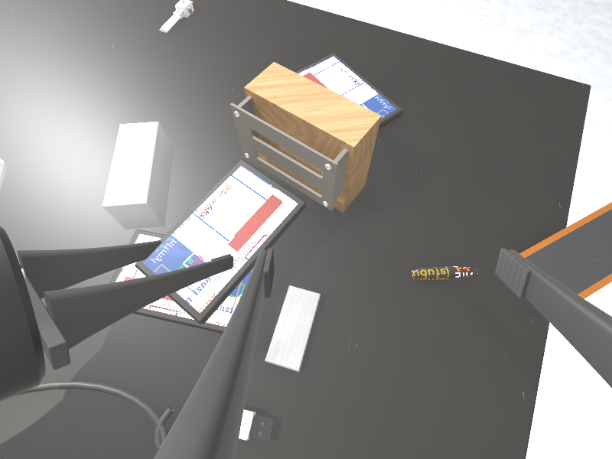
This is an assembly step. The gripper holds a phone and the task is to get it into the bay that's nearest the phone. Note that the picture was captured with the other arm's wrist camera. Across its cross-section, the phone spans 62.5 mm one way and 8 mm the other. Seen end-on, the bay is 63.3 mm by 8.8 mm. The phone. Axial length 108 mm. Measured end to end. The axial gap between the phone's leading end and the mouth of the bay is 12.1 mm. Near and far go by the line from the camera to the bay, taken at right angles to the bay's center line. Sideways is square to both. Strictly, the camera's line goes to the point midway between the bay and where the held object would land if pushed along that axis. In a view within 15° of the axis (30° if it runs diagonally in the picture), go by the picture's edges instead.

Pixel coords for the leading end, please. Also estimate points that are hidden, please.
(274,181)

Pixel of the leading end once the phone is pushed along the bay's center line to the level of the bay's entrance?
(284,171)

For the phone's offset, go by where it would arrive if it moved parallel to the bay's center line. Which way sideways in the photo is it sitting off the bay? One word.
left

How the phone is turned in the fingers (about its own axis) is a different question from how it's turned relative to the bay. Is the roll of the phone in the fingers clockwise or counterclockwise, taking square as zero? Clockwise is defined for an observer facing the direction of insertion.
Clockwise

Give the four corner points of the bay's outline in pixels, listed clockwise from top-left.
(254,150), (321,190), (320,197), (256,157)

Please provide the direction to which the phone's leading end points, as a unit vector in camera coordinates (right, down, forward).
[0.62, -0.72, 0.31]

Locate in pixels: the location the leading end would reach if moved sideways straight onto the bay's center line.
(276,184)

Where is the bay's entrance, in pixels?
(287,173)

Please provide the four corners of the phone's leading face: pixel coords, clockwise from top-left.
(243,159), (305,201), (306,205), (245,164)

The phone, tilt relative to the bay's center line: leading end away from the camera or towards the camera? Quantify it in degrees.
4 degrees towards

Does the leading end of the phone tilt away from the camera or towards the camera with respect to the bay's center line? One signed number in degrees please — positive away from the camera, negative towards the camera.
-4
